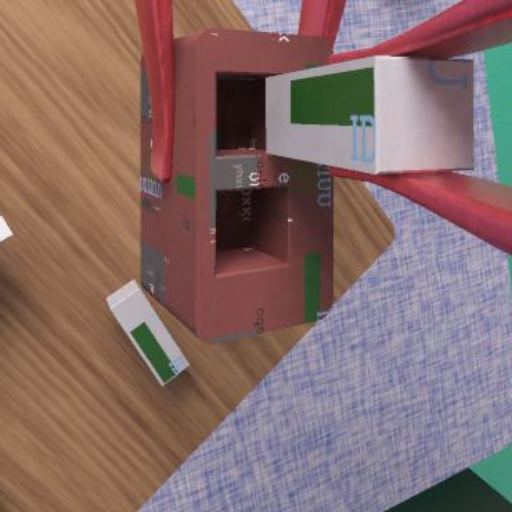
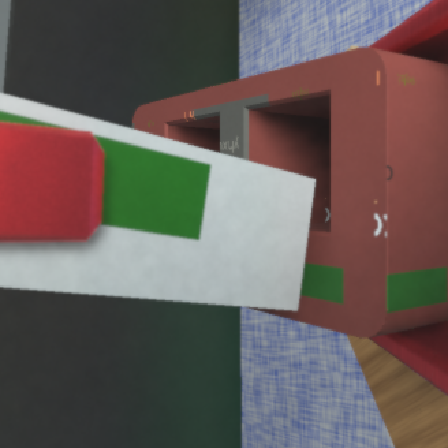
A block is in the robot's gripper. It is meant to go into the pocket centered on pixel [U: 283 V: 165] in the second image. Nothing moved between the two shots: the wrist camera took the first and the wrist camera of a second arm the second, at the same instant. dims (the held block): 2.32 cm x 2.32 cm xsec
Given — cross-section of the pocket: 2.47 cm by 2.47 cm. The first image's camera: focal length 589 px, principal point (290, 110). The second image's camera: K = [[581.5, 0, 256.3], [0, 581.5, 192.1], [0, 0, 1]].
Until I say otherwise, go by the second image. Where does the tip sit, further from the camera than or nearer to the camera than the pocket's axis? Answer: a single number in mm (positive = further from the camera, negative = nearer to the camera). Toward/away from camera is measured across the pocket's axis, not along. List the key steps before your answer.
The second image: tip at (267, 240), pocket at (283, 165)
The first image: tip at (300, 115), pocket at (254, 114)
Let g be the gap along the axis, d the offset away from the second image's camera, and s the offset downward in the second image
s ≈ 14.4 mm
In the second image it looks 2.4 mm out along the axis: 0.77 g + 0.64 d - 0.05 s = 2.4
In the first image it looks -0.1 mm across the axis (down is positive): 1.0 d - 0.04 s = -0.1
Solving: g = 3.7 mm, d = 0.5 mm
Final answer: 0.5
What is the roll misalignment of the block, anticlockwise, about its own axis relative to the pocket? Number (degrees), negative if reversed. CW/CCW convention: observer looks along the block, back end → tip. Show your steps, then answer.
Across its tip, its midline runs from (259, 297) to (275, 183)
Matched to the pocket, that would run from (259, 297) to (275, 183)
So it's rolled about 0°
Final answer: 0
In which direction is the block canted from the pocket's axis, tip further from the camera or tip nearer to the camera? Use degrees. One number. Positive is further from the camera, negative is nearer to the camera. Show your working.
If it were straight, the block would be seen about 52° from end-on
It's seen about 51° from end-on
Its back end leans 52 - 51 = 1° nearer to the camera, so its tip points further from the camera
Final answer: 1
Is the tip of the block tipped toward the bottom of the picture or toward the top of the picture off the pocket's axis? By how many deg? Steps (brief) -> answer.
Tip at (267, 240)
30 mm back along its center line: (124, 215)
If it were straight, that would be at (121, 249)
The difference has a component of 34.0 px toward the top of the picture
At about 6.24 px/mm, that's 34.0 / 6.24 = 5.4 mm
Its back end leans asin(5.4 / 30) = 10° that way, so its tip points toward the bottom of the picture
Final answer: 10° down
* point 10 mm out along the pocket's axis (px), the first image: (269, 115)
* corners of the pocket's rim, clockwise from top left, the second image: (245, 109), (327, 93), (327, 232), (245, 225)
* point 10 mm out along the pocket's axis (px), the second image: (241, 164)
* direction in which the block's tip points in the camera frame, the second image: [0.78, 0.18, 0.60]
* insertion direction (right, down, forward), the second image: [0.80, 0.00, 0.61]
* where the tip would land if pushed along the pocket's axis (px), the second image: (282, 239)
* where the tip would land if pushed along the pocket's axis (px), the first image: (294, 115)
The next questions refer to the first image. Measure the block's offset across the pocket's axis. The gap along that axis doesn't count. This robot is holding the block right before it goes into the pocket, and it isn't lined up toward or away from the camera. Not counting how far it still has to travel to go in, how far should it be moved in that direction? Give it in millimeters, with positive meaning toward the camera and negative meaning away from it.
+14.4 mm
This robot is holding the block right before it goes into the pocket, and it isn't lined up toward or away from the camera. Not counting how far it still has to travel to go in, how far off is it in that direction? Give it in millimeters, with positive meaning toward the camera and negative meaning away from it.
-14.4 mm
